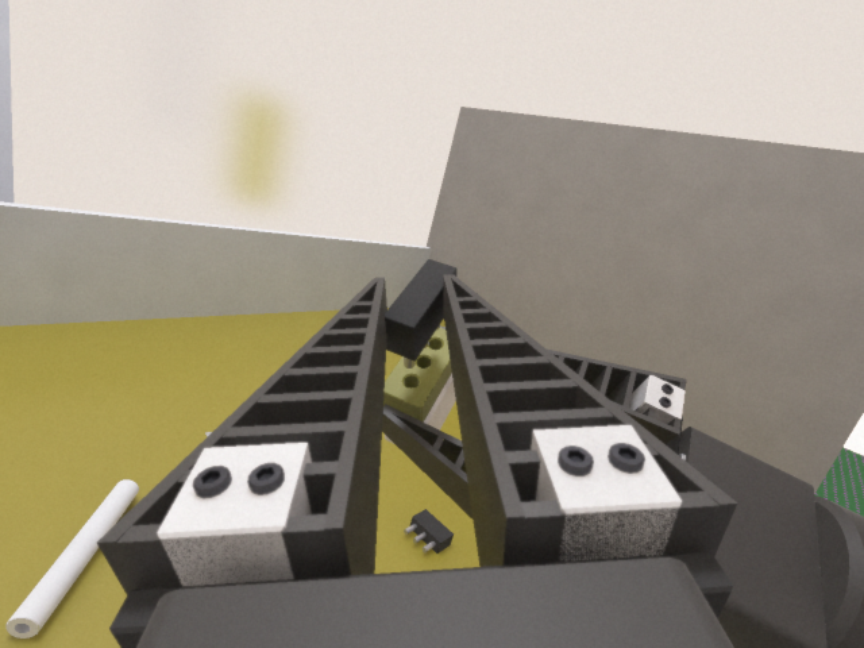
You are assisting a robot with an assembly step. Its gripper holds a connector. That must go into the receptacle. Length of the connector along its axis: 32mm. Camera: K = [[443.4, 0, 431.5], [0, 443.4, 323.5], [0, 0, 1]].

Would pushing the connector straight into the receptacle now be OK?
Yes. It's lined up and straight, so guide it straight in.

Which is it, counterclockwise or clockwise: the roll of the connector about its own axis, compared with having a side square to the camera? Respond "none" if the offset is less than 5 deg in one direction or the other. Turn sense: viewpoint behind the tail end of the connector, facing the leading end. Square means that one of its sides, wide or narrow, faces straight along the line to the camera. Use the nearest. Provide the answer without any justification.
Clockwise

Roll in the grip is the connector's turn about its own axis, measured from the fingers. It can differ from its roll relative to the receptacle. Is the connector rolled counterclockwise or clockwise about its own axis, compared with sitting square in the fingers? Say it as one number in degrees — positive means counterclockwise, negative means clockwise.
-30

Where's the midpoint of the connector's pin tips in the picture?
[422, 344]

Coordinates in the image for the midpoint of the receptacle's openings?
[423, 361]

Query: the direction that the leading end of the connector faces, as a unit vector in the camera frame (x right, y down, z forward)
[0.00, 0.68, 0.73]

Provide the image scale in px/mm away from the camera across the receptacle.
1.7

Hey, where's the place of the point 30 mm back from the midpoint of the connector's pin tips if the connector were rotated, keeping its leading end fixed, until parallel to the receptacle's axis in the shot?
[421, 294]

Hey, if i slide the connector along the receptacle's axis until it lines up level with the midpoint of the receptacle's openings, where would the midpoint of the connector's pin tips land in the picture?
[423, 362]

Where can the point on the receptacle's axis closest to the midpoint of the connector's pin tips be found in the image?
[423, 343]
